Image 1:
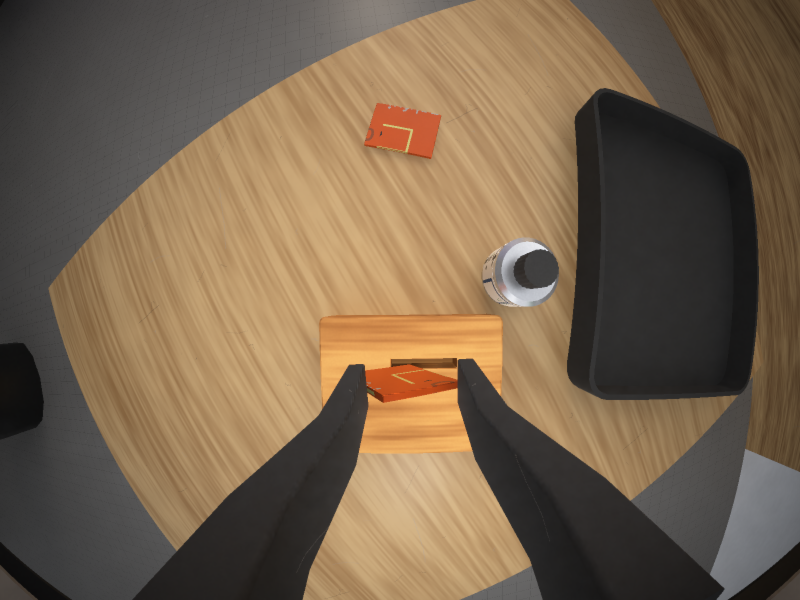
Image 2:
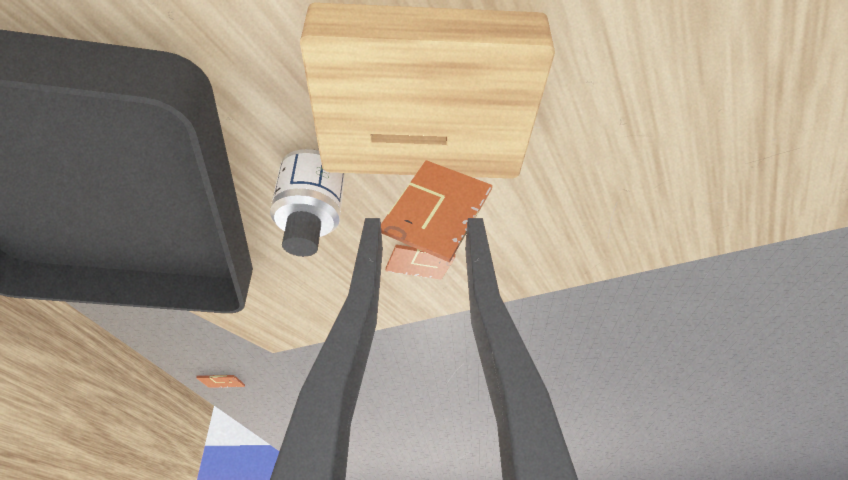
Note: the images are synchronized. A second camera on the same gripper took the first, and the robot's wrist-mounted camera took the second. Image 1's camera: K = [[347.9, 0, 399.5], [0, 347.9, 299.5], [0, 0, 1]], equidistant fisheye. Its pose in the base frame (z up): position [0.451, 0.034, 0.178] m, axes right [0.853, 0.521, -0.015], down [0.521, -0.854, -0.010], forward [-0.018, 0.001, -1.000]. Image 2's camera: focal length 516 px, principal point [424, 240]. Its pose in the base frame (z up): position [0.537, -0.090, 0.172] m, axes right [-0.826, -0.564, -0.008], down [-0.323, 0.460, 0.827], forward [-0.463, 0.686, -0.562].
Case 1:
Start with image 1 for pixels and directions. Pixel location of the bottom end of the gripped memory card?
[378, 371]
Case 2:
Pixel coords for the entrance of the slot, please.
[424, 363]
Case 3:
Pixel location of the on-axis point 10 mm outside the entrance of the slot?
[425, 368]
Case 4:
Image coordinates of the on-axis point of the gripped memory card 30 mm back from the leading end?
[420, 390]
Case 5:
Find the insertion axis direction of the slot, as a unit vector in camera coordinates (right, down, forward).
[0.01, 0.01, 1.00]
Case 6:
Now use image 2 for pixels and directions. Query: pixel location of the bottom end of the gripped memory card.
[458, 174]
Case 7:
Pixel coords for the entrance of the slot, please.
[409, 140]
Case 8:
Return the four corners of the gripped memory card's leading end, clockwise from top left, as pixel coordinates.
[426, 159], [492, 184], [492, 188], [426, 164]
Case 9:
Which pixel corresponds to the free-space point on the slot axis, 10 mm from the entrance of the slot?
[408, 161]
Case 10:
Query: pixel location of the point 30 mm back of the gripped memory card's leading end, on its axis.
[416, 240]
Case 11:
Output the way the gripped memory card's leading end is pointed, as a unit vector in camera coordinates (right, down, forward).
[0.46, -0.72, 0.52]
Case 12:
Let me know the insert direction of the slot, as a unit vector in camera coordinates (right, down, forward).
[0.01, -0.83, 0.56]
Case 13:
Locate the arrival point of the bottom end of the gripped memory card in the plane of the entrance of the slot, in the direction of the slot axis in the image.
[457, 141]
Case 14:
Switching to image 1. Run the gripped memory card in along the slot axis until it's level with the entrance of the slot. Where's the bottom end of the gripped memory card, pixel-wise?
[381, 364]
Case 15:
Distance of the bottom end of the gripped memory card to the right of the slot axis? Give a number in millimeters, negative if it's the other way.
-16.6
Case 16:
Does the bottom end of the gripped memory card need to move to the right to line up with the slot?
yes
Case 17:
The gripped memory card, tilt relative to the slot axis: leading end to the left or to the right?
left
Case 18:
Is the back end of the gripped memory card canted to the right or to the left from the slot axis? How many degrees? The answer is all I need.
right, 27 degrees
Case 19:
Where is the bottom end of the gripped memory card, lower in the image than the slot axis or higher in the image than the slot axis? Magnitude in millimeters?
lower, 0.2 mm
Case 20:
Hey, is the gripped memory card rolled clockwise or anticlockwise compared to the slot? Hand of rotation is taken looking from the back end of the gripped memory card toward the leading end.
anticlockwise
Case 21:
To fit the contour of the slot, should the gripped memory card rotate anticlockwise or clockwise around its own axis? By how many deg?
clockwise, 2 degrees
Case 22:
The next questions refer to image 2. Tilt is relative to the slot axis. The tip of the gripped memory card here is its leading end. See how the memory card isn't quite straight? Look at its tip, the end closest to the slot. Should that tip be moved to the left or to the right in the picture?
Left
